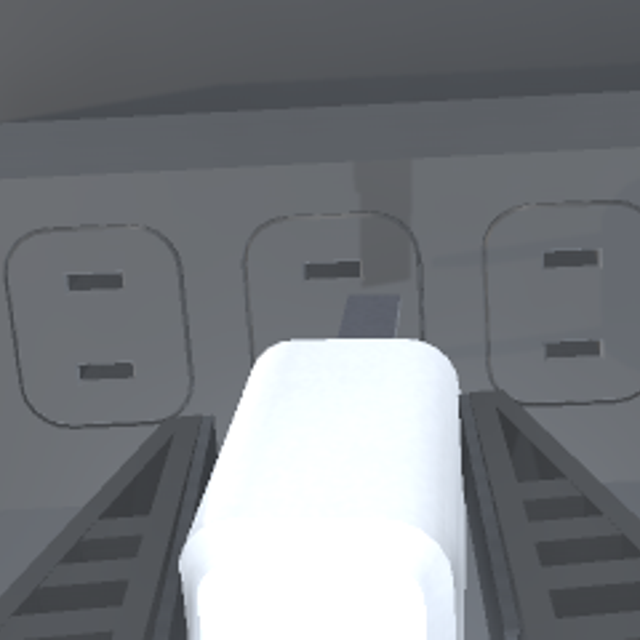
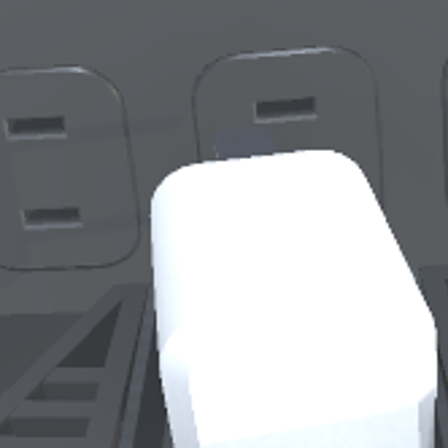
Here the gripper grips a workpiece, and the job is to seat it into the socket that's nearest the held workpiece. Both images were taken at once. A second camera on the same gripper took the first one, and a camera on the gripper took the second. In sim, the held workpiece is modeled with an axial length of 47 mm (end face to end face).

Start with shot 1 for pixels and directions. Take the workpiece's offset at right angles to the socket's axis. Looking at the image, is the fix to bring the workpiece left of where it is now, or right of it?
The fix is to bring it left.
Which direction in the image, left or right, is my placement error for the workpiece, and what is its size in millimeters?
Right, 6 mm
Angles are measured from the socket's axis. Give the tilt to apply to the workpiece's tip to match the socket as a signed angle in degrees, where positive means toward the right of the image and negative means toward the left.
-4°
